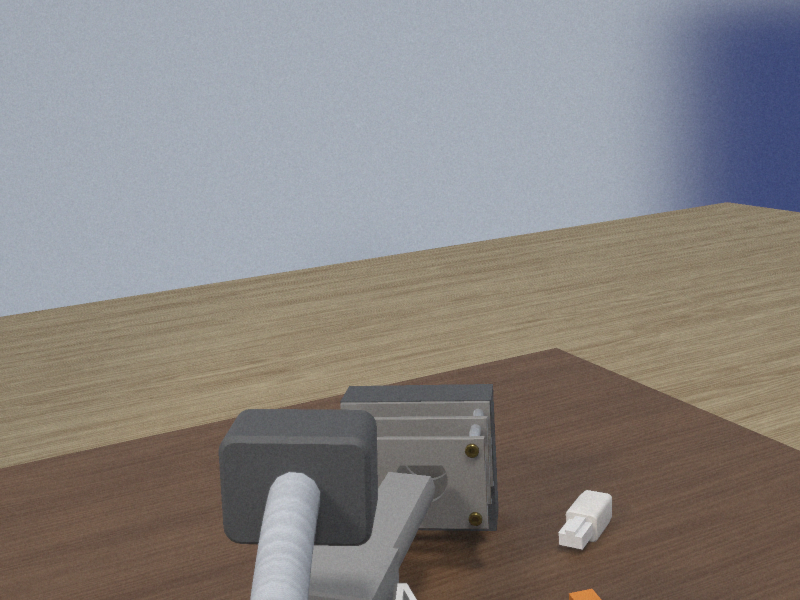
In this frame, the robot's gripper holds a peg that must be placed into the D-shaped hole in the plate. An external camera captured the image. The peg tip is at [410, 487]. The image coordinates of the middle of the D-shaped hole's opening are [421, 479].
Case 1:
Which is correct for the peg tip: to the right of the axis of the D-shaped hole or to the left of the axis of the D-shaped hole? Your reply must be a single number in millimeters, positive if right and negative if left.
-4

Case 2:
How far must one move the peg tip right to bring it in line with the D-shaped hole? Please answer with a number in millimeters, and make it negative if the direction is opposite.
4

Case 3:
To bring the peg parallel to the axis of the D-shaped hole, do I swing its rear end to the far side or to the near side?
Near side

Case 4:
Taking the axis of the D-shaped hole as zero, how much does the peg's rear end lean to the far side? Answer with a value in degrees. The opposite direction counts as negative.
2.4

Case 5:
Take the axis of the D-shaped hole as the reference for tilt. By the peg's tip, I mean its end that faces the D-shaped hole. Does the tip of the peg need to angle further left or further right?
Further left

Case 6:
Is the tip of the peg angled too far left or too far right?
Too far right
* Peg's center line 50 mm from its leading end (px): [377, 544]
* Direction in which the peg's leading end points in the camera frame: [0.26, -0.26, 0.93]
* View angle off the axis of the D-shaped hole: 26.5°
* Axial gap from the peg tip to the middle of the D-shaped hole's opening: 10 mm
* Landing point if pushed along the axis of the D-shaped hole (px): [413, 476]
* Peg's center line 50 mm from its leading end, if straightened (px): [392, 544]
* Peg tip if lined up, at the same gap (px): [418, 490]
